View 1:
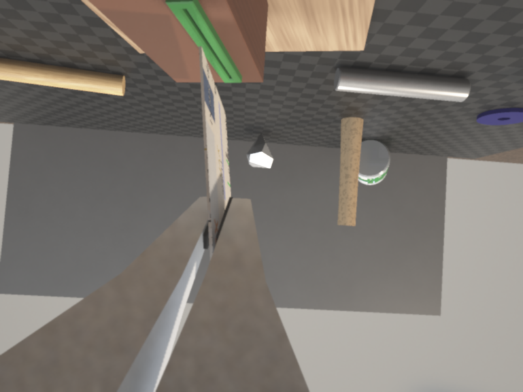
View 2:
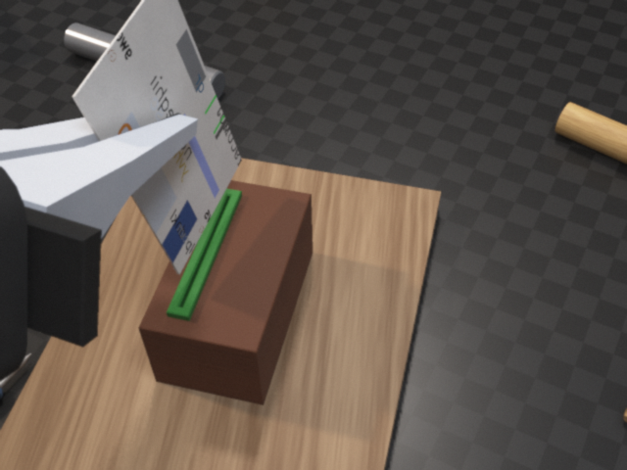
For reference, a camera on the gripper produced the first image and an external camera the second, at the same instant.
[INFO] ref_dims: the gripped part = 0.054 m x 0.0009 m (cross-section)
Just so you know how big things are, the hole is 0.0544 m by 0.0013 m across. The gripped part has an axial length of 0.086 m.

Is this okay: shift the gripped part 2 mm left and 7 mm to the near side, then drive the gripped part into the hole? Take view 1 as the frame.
No. Swing the gripped part's back end 7 degrees left and 8 degrees to the far side, pivoting on its leading end. Roll it 8 degrees counterclockwise, as seen from its back end. Then make that move, and guide it straight in.
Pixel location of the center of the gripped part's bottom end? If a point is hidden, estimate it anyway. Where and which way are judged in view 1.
[214, 86]
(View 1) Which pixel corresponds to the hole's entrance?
[211, 52]
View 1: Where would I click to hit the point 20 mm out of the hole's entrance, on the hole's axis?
[208, 105]
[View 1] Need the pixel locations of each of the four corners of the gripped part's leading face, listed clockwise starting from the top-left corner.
[199, 48], [202, 48], [225, 112], [223, 112]
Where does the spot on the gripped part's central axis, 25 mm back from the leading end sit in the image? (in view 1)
[218, 148]
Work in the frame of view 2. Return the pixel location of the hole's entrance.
[206, 247]
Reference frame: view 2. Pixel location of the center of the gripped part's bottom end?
[211, 214]
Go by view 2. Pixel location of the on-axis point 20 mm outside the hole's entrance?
[199, 211]
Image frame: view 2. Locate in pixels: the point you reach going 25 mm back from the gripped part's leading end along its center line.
[189, 170]
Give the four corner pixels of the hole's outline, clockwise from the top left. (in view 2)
[226, 196], [229, 197], [183, 304], [179, 303]
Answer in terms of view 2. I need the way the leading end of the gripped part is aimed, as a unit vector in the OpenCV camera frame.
[0.20, 0.59, 0.78]
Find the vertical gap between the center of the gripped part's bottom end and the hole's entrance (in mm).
10
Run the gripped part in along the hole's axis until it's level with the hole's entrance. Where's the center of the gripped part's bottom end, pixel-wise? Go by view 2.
[214, 232]
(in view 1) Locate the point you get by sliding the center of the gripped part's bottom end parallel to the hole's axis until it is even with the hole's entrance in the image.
[216, 60]
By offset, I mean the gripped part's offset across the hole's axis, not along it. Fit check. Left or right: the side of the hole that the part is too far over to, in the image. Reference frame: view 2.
Right
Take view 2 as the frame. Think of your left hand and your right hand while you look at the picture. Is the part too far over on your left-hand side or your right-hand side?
It's too far over on the right-hand side.
